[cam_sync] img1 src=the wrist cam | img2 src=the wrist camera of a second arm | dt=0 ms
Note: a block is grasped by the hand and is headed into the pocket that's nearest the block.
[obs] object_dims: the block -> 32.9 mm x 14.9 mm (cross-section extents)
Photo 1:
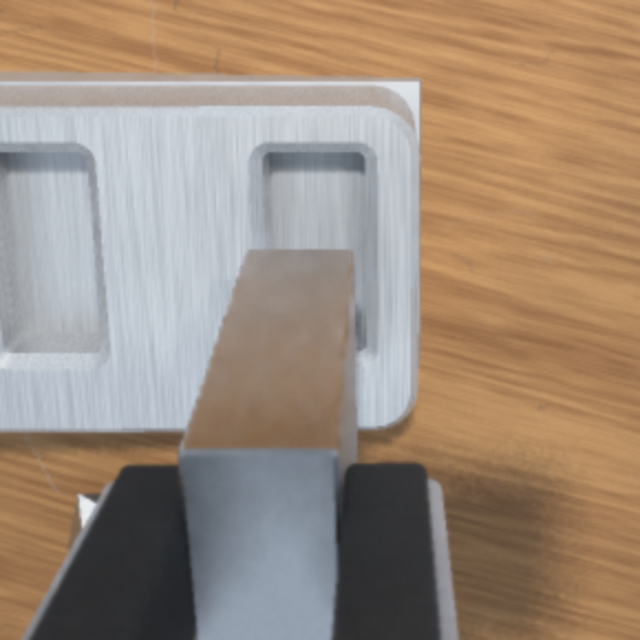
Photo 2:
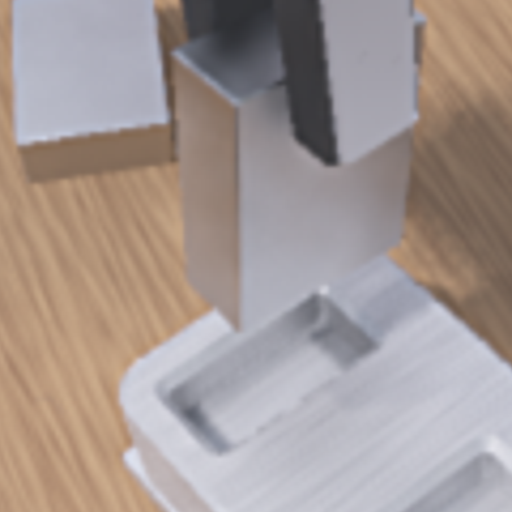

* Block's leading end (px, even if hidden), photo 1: (303, 354)
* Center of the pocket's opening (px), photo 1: (315, 258)
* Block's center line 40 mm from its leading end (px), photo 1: (272, 550)
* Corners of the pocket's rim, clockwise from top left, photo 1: (260, 154), (365, 154), (366, 356), (267, 357)
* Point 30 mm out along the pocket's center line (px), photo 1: (299, 329)
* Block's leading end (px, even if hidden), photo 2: (295, 261)
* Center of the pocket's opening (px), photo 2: (270, 362)
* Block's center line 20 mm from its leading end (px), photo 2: (297, 169)
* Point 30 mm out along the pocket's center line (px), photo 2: (253, 249)
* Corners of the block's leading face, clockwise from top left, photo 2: (188, 280), (344, 196), (399, 244), (241, 333)
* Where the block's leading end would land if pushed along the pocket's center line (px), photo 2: (304, 340)
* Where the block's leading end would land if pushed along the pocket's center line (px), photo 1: (314, 300)
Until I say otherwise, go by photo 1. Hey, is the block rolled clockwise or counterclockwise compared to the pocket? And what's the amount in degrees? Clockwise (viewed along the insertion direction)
0°
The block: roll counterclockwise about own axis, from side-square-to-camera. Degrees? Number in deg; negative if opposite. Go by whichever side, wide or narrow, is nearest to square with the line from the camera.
+10
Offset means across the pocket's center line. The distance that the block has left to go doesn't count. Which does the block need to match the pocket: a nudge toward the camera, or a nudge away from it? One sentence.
It needs a nudge toward the camera.
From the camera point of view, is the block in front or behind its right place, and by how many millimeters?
Behind, 7.1 mm
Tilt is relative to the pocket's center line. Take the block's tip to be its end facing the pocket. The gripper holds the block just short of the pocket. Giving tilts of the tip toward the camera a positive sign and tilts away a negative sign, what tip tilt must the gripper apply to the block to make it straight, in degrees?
-7°
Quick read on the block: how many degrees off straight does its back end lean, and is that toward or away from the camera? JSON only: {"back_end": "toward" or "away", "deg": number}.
{"back_end": "away", "deg": 7}
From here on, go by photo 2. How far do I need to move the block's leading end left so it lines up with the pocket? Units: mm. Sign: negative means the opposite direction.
+6.3
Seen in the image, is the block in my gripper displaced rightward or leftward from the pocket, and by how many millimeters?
Rightward, 6.3 mm
